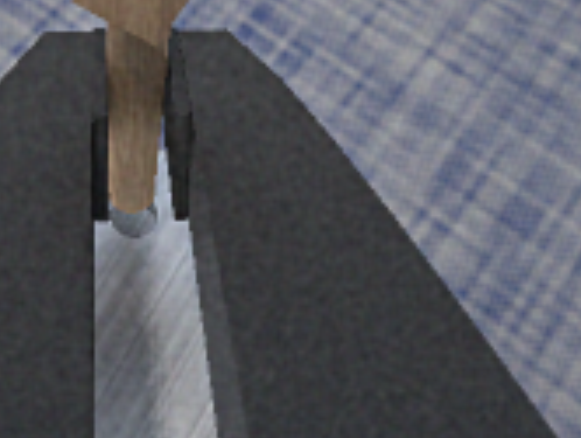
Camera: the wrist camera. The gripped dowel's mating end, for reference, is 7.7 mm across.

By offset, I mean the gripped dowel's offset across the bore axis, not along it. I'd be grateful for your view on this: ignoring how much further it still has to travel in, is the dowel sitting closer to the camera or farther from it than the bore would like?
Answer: closer
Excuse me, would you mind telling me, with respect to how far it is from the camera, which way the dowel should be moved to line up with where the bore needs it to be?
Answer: Farther from the camera
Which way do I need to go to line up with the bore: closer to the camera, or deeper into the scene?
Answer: Deeper into the scene.
